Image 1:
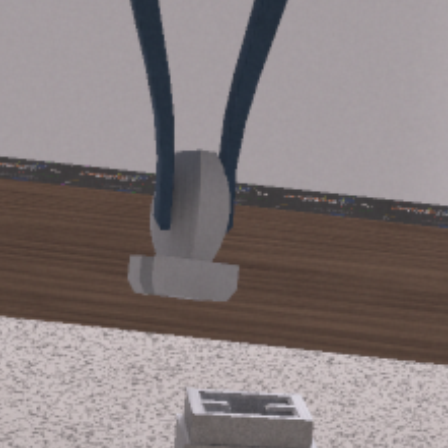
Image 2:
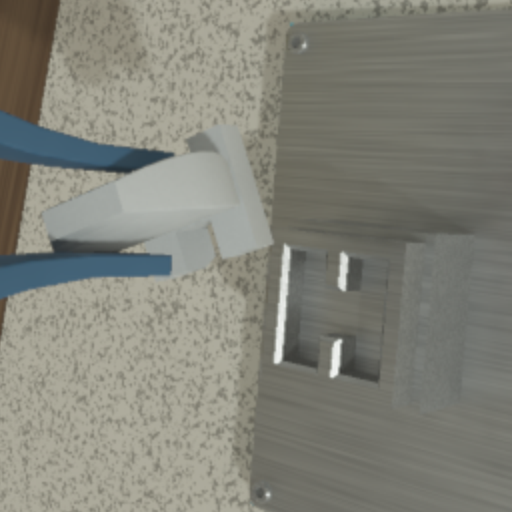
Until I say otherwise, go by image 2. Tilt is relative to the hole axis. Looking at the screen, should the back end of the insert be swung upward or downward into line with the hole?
upward
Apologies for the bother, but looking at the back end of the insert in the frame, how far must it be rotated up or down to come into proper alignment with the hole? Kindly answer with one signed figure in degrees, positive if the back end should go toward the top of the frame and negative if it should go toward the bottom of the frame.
+4°
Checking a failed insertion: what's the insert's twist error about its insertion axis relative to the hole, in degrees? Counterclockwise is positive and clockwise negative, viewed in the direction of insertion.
23°
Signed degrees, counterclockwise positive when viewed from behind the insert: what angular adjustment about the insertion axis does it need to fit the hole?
-23
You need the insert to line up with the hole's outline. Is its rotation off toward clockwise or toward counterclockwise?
It's off toward counterclockwise.
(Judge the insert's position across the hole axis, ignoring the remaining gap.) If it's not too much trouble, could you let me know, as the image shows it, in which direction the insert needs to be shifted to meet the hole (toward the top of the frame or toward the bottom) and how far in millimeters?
Toward the bottom of the frame, 22.5 mm
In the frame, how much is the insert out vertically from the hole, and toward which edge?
22.5 mm, toward the top edge
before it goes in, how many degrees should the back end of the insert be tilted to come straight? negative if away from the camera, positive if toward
-10°
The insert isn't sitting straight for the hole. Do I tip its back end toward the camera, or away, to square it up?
Away
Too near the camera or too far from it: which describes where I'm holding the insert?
Too far from it.
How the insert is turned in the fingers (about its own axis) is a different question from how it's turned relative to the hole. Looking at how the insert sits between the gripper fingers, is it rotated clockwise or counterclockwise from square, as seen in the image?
Counterclockwise
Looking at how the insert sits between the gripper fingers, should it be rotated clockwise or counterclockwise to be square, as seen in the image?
Clockwise
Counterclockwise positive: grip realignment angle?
-19°
